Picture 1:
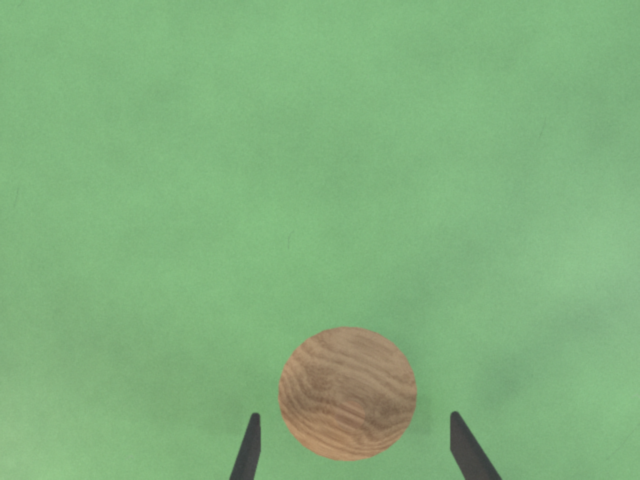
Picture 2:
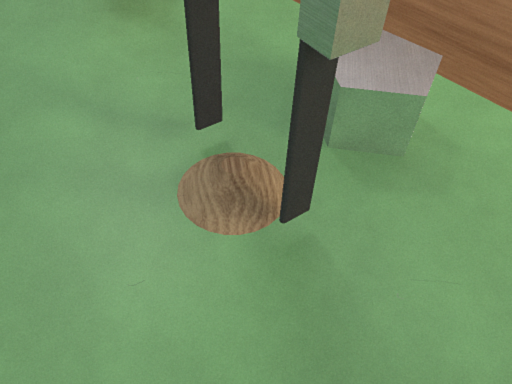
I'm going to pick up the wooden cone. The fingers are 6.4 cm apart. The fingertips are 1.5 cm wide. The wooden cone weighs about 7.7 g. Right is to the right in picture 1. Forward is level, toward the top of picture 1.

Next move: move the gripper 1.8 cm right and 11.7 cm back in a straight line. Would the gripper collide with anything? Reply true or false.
true
